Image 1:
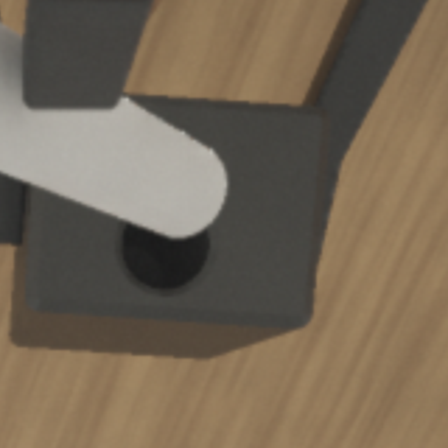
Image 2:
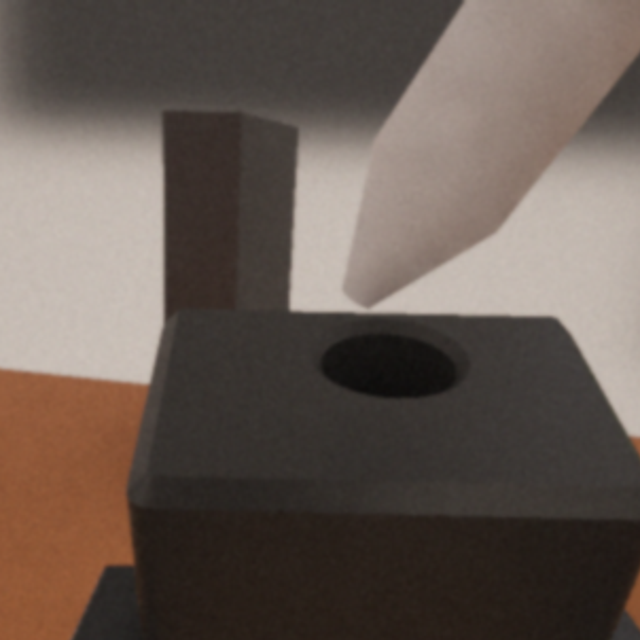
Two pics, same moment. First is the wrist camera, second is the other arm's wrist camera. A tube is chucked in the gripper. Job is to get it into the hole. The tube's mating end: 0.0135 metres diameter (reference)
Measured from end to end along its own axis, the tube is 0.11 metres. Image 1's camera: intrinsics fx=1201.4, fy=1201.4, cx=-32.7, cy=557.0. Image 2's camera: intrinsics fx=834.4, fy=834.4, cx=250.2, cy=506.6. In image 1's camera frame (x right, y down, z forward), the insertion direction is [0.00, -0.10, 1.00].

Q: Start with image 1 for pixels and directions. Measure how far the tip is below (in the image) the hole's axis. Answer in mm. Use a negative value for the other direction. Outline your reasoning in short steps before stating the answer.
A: Tip at (209,203), hole at (166,243)
Gap along the axis ≈ 9.0 mm
Pushed straight in, it lands at (198,214)
Its miss has a component of 29.3 px up in the image
Scale that way ≈ 6.24 px/mm
Offset = 29.3 / 6.24 = 4.7 mm
Answer: -4.7
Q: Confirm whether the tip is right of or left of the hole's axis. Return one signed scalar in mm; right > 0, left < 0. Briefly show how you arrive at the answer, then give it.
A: Tip at (209,203), hole at (166,243)
Gap along the axis ≈ 9.0 mm
Pushed straight in, it lands at (198,214)
Its miss has a component of 31.2 px right
Scale that way ≈ 6.11 px/mm
Offset = 31.2 / 6.11 = 5.1 mm
Answer: +5.1
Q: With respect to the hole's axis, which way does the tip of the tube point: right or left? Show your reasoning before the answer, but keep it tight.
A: Tip at (209,203)
50 mm back along its center line: (70,135)
If it were straight, that would be at (296,117)
The difference has a component of 215.6 px left
At about 8.51 px/mm, that's 215.6 / 8.51 = 25.3 mm
Its tail end leans asin(25.3 / 50) = 30° that way, so its tip points right
Answer: Right
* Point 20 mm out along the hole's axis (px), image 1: (189,221)
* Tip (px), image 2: (356,297)
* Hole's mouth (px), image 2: (389,356)
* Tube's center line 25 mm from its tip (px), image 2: (537,45)
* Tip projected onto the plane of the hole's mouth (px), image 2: (348,379)
